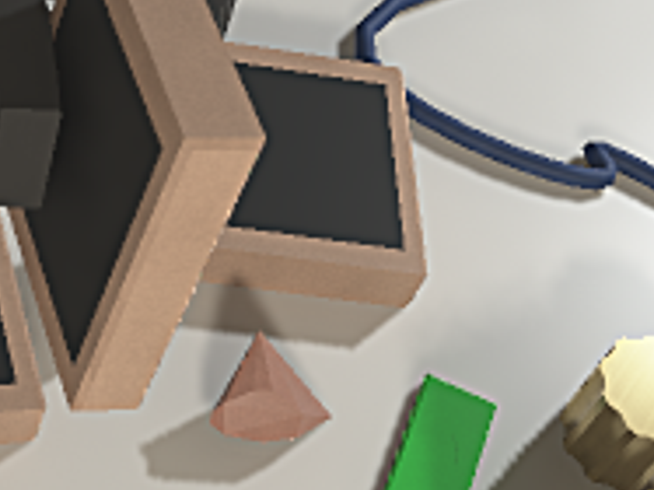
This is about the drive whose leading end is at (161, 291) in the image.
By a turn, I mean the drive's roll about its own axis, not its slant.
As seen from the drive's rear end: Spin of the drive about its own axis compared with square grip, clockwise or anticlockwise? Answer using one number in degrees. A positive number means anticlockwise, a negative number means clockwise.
+5.3
